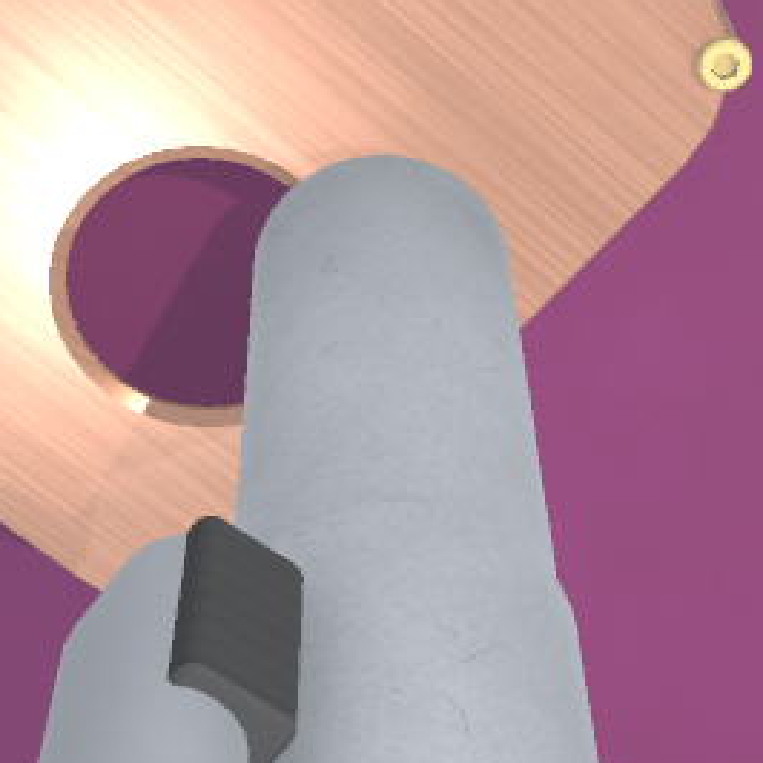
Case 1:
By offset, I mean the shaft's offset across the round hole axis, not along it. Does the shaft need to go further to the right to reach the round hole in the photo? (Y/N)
N
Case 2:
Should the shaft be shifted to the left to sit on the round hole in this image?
Yes
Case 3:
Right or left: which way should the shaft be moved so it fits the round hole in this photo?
left
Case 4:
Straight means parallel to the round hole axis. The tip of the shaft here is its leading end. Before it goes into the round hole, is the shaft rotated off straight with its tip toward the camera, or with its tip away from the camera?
It's rotated with its tip toward the camera.
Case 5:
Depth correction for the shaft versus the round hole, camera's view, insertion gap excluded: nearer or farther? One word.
farther
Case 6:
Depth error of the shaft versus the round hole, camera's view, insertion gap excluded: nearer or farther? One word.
nearer
